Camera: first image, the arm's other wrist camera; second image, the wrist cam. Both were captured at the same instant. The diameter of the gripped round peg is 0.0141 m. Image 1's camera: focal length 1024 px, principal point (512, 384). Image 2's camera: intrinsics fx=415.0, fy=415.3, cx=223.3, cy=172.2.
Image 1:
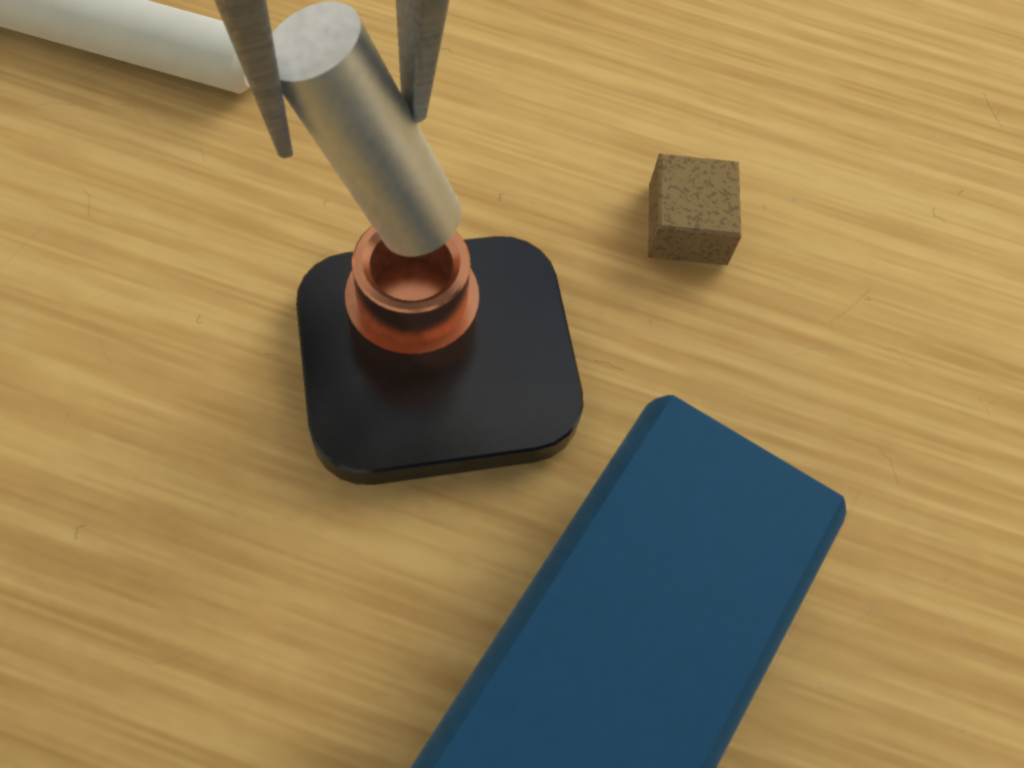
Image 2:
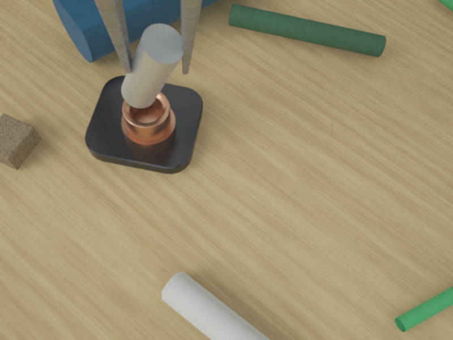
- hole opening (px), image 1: (411, 260)
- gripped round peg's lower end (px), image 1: (421, 220)
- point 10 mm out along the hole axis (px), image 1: (410, 227)
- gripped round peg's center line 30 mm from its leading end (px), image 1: (342, 90)
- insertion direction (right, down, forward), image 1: [-0.07, 0.43, 0.90]
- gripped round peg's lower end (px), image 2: (138, 91)
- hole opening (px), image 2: (146, 107)
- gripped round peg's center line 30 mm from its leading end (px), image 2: (156, 57)
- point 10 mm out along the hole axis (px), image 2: (143, 93)
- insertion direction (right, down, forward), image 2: [-0.07, 0.42, 0.90]
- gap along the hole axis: 11 mm
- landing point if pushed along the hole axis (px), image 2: (141, 107)
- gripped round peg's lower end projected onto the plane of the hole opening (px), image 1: (421, 257)

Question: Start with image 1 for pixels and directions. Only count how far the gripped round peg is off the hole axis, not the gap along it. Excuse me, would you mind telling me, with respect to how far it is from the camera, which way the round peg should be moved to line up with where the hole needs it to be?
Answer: Nearer the camera

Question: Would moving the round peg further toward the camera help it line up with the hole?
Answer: Yes

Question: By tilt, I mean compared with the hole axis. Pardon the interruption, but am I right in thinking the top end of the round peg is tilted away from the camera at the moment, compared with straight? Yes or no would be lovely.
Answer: Yes

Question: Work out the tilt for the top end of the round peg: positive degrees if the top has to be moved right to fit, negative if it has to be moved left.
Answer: +21°

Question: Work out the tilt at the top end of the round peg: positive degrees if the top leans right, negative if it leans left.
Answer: -21°

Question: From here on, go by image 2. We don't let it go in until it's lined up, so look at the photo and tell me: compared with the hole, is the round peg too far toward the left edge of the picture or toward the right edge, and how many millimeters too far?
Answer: Toward the left edge, 2 mm

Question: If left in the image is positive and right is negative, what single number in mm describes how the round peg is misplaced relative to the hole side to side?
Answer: +2 mm
